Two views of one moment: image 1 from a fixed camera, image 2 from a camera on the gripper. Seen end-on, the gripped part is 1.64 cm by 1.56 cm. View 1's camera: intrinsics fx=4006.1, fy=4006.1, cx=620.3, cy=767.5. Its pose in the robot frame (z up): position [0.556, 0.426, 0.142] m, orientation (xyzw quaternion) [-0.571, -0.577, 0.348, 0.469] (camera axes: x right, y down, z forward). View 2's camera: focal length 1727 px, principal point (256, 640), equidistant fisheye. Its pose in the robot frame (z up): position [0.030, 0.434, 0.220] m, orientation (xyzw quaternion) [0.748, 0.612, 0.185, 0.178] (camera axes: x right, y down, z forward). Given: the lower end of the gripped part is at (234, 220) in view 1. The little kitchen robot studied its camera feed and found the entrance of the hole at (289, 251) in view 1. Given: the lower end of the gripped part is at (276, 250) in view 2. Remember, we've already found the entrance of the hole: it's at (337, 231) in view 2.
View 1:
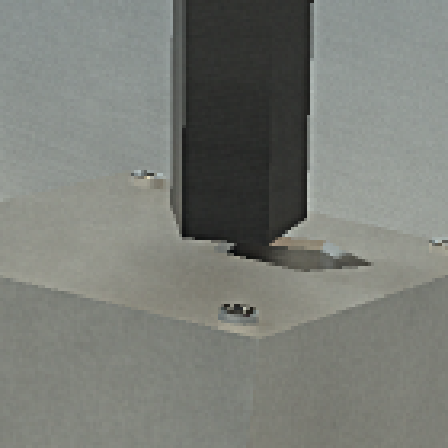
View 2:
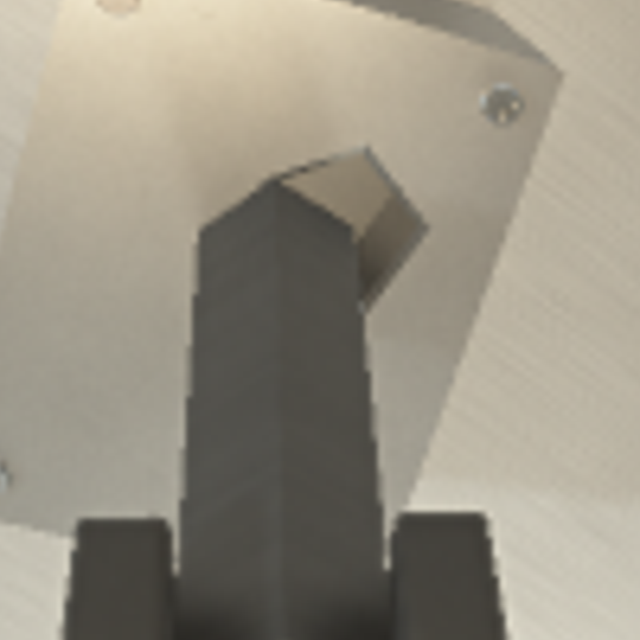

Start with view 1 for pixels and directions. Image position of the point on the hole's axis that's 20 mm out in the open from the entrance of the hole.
(309, 85)
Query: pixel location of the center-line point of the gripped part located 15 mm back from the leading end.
(236, 100)
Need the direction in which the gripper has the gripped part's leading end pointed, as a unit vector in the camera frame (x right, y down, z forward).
[-0.07, 0.87, 0.49]
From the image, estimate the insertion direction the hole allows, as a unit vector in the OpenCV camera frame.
[-0.14, 0.94, 0.32]
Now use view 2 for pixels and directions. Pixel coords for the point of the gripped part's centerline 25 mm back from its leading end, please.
(279, 375)
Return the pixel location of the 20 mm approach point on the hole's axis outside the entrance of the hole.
(358, 288)
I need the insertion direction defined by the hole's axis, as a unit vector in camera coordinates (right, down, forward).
[-0.06, -0.49, 0.87]
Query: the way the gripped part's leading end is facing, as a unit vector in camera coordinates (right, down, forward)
[0.00, -0.65, 0.76]
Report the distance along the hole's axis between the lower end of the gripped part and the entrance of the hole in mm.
3.0 mm
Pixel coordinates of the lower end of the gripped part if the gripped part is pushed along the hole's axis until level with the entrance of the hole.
(274, 242)
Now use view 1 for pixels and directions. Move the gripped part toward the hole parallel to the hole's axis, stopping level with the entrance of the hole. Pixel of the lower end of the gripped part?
(231, 244)
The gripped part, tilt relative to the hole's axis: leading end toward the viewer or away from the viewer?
Away
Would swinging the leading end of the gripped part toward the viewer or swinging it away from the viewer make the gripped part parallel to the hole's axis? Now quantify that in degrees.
10 degrees toward
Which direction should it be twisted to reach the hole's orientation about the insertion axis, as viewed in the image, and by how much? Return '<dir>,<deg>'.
clockwise,18
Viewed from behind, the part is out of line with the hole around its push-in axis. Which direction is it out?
Counterclockwise
